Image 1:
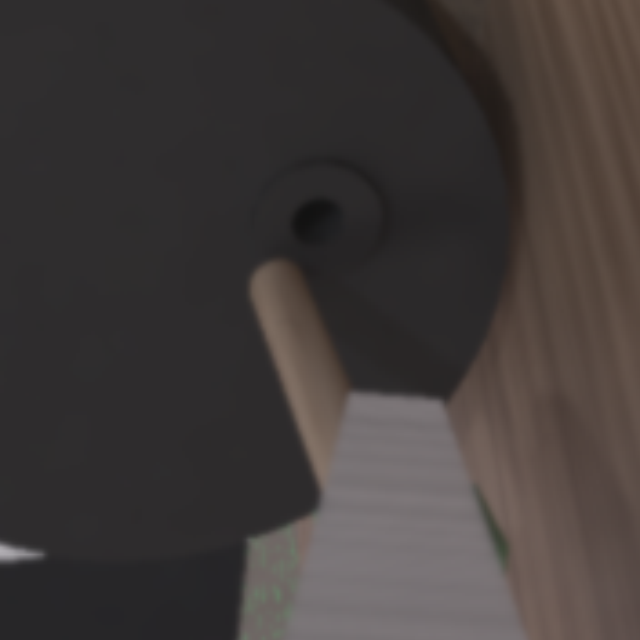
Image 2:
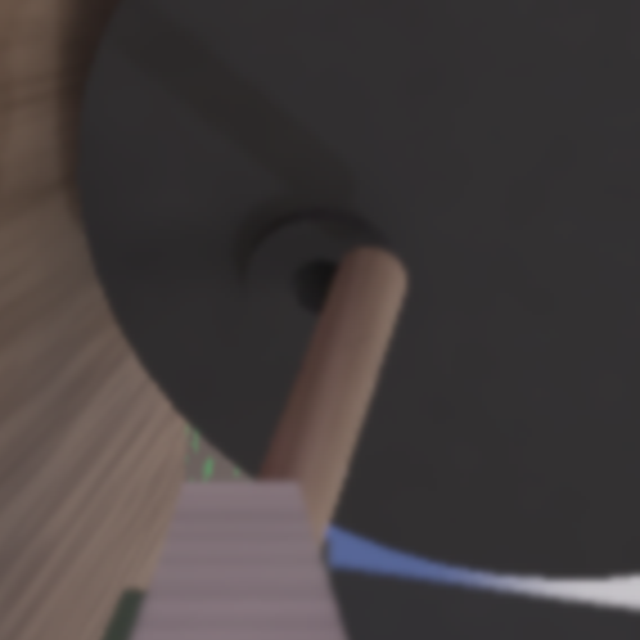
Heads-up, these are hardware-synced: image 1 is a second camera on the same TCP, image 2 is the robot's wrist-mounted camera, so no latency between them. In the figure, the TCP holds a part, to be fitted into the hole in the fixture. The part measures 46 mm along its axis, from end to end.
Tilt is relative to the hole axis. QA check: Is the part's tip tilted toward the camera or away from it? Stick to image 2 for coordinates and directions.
The tip is tilted 5° toward the camera.
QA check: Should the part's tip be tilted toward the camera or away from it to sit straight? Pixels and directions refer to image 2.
The tip should be tilted 5° away from the camera.
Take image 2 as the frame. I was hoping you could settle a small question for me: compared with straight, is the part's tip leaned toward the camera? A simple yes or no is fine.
Yes
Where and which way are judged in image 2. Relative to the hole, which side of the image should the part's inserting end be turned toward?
Left
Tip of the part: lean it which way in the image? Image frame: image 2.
Left
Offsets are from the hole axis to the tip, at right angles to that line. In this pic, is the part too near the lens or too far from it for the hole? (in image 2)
Too near
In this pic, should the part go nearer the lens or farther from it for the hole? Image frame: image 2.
Farther
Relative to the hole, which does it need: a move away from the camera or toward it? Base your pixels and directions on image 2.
away
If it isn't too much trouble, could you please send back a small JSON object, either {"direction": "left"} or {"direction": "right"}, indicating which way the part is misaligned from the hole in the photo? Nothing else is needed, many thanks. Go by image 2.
{"direction": "right"}
